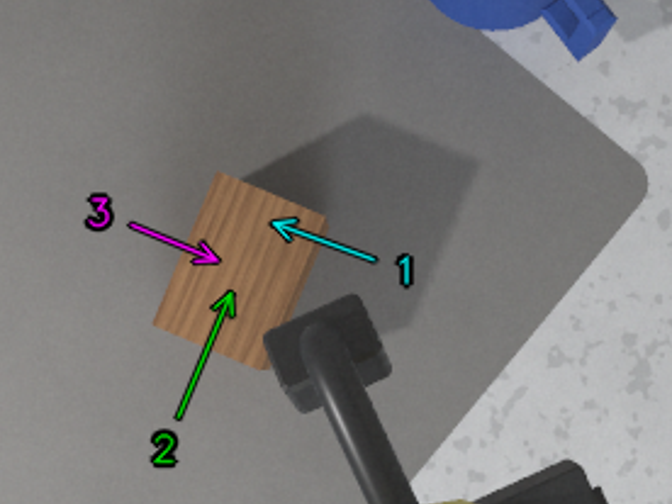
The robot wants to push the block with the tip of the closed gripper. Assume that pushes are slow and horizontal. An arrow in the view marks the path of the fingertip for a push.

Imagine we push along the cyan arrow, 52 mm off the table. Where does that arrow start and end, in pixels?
From (374, 259) to (274, 223)

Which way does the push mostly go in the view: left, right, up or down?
left

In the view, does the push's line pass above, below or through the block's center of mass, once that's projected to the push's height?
Above it

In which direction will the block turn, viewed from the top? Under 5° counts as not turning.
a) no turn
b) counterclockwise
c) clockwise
b
